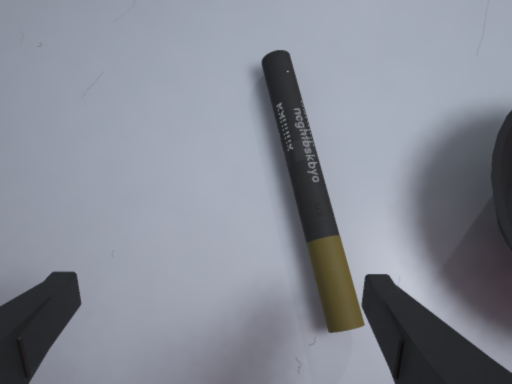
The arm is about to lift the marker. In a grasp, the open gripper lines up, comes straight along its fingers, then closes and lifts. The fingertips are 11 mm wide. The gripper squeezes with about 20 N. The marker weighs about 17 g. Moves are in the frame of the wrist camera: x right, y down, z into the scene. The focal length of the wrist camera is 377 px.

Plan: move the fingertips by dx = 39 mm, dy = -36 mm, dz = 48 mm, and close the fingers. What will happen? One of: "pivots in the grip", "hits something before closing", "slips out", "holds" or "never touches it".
holds

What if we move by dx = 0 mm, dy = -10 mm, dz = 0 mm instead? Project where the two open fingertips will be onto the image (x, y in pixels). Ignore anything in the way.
[79, 258] and [362, 261]

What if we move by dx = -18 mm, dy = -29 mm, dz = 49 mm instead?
[90, 201] and [296, 203]

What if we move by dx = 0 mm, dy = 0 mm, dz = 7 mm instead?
[89, 283] and [356, 285]
